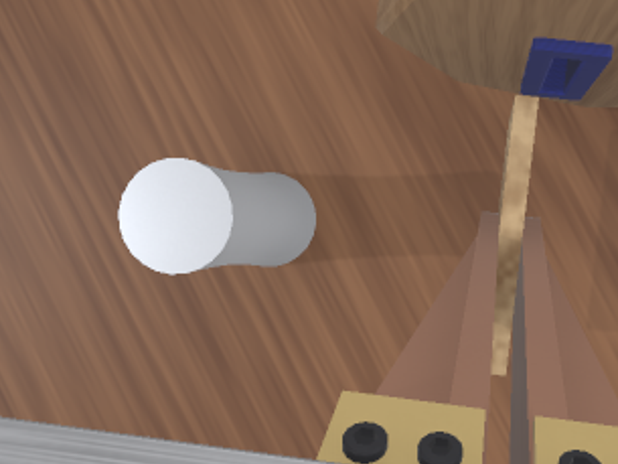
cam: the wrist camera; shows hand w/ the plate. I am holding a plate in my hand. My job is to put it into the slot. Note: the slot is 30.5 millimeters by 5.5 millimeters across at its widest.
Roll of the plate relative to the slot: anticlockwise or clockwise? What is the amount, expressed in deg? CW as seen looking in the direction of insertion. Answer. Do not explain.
0 degrees
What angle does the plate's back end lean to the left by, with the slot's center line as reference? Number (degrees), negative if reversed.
0
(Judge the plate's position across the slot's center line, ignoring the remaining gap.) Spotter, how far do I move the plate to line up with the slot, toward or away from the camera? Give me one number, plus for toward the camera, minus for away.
+3.6 mm
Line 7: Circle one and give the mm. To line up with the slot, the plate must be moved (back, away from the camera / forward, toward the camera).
Forward, toward the camera, 3.6 mm
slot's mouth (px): (559, 78)
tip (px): (522, 109)
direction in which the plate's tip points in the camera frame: [0.12, -0.99, 0.00]
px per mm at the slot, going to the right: 4.6
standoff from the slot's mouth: 6.7 mm
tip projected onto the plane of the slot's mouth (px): (526, 79)
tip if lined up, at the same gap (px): (555, 109)
